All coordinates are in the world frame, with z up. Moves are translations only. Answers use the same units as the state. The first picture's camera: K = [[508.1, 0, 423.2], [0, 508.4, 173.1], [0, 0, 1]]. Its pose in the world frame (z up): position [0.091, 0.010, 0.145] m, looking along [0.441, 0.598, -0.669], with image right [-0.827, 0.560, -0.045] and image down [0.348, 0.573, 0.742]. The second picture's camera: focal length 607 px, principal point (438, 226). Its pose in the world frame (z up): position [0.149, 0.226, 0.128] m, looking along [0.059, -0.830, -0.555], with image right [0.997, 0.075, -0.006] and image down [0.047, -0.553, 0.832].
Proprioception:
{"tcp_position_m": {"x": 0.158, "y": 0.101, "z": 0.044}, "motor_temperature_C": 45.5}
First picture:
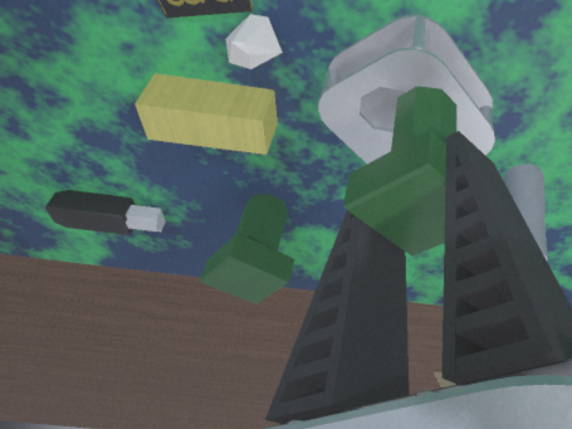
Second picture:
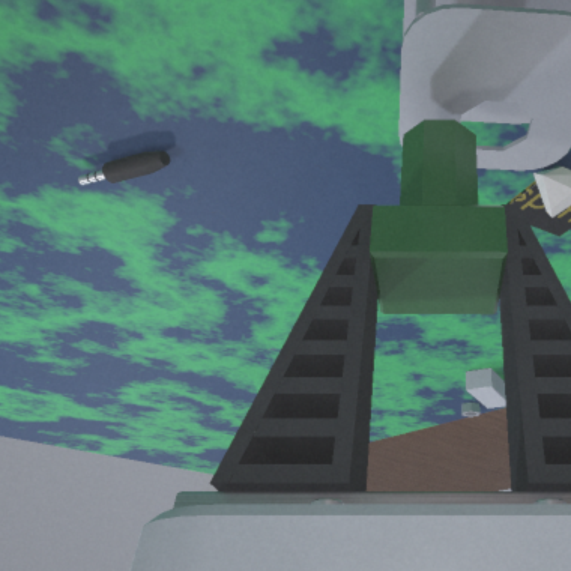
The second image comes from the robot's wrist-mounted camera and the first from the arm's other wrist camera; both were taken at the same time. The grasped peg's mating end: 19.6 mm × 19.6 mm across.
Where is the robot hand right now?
{"x": 0.158, "y": 0.101, "z": 0.044}
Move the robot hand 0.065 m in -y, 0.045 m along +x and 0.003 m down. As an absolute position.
{"x": 0.203, "y": 0.036, "z": 0.041}
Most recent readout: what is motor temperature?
45.5 C
